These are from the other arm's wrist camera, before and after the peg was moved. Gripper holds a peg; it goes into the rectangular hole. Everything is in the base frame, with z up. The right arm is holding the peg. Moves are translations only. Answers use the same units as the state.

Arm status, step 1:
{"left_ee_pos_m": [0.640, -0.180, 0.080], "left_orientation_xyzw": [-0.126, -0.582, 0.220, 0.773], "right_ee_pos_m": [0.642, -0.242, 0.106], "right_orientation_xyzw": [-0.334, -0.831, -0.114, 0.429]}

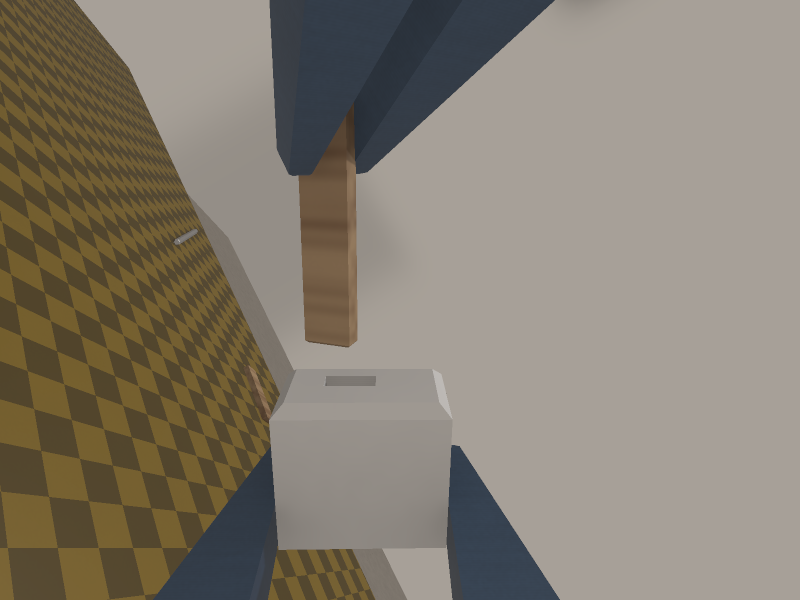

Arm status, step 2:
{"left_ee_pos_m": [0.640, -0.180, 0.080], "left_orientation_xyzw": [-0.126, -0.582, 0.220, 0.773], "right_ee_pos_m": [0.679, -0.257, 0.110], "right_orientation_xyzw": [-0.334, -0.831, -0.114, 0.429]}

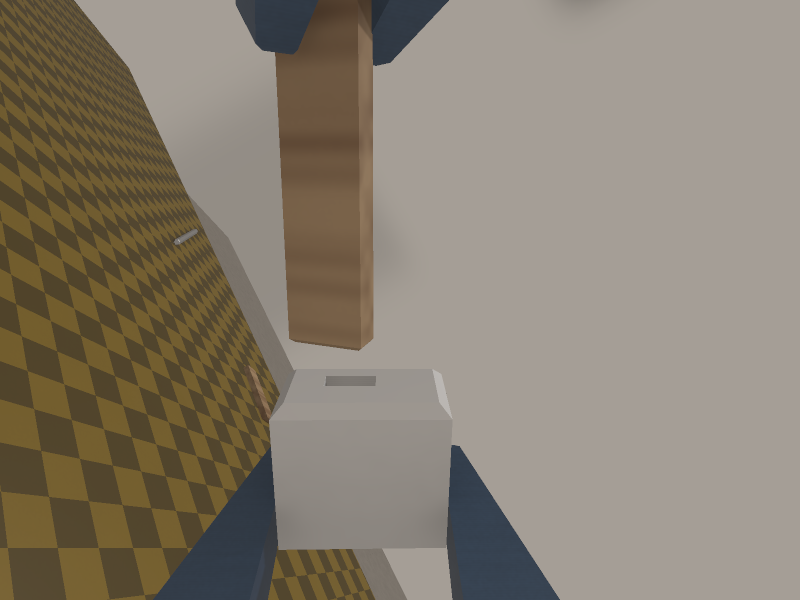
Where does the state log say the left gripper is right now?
[0.640, -0.180, 0.080]

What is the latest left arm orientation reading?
[-0.126, -0.582, 0.220, 0.773]
